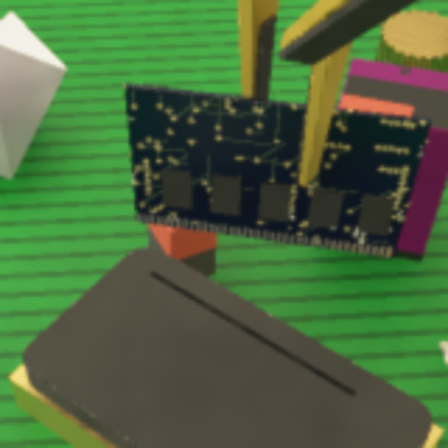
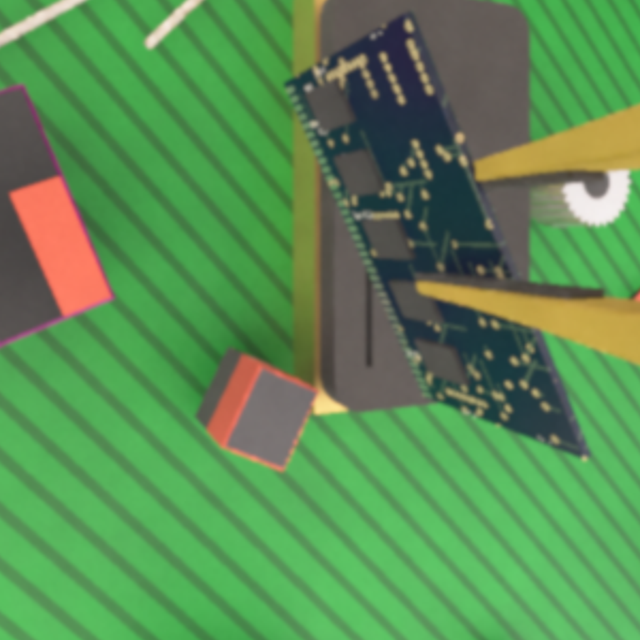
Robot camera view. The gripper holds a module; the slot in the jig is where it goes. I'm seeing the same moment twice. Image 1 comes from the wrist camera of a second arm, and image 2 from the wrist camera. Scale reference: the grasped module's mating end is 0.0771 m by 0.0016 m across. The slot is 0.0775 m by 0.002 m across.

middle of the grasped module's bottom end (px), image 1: [263, 238]
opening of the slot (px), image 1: [247, 330]
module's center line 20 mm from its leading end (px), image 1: [267, 189]
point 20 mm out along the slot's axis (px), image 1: [251, 288]
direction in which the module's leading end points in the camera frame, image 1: [0.02, 0.55, 0.83]
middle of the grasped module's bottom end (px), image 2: [359, 245]
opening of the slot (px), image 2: [368, 219]
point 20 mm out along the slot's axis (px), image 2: [406, 217]
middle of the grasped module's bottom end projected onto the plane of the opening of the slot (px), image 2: [317, 244]
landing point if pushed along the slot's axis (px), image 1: [257, 292]
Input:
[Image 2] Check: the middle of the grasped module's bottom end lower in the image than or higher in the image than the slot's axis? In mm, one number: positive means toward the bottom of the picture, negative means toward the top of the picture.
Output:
6.3
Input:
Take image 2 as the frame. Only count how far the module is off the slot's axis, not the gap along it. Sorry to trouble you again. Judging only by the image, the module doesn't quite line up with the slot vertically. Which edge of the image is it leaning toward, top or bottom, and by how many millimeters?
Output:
Bottom, 6.3 mm
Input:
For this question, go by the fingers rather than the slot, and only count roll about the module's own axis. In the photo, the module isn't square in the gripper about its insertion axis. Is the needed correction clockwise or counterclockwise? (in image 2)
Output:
Clockwise
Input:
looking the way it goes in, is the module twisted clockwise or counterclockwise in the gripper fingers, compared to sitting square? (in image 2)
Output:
counterclockwise
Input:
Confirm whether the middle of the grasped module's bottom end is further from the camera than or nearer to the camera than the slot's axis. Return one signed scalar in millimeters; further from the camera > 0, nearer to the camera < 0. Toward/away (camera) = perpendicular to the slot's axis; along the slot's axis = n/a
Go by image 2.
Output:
-14.6
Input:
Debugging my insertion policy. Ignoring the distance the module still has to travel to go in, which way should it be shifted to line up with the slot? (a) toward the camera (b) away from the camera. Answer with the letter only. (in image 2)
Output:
b
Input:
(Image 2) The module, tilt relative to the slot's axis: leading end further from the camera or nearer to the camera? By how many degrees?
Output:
nearer, 1°
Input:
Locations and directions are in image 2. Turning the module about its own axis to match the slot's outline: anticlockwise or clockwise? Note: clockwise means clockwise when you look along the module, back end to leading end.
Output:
clockwise
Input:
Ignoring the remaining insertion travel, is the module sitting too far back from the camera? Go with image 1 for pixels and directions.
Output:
Yes.
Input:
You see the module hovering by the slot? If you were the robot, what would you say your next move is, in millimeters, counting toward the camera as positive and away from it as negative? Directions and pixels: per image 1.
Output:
+15.8 mm
